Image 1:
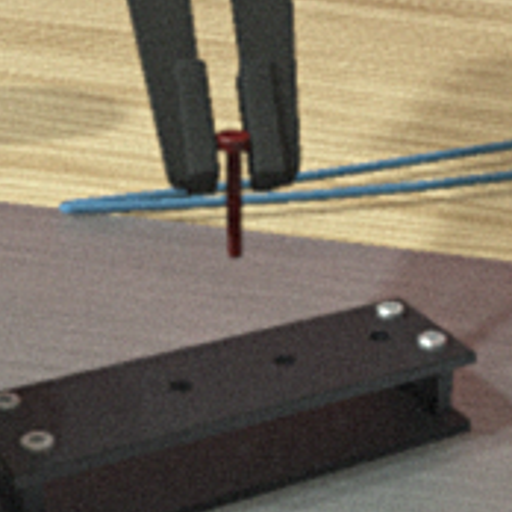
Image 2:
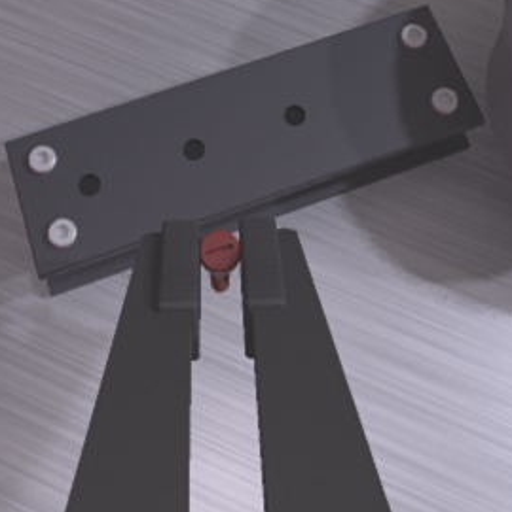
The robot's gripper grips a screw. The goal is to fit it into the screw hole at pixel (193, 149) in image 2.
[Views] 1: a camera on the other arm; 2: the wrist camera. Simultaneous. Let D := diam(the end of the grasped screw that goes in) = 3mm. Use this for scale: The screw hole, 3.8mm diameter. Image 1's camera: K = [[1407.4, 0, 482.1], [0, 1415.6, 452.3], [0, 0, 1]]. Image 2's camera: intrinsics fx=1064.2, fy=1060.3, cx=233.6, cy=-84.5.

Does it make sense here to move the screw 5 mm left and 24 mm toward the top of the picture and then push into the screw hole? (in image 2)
Yes. It's already straight, so go ahead.
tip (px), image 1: [234, 255]
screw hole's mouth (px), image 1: [284, 360]
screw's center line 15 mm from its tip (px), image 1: [233, 172]
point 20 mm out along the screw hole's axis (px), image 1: [285, 246]
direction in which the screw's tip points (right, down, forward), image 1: [-0.08, 0.85, 0.52]
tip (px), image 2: [219, 283]
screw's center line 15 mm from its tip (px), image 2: [219, 261]
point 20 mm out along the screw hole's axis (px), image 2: [190, 108]
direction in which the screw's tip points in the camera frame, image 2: [-0.01, 0.50, 0.86]
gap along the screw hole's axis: 8 mm
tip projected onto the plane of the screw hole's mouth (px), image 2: [220, 293]
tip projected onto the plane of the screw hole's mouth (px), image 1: [235, 298]
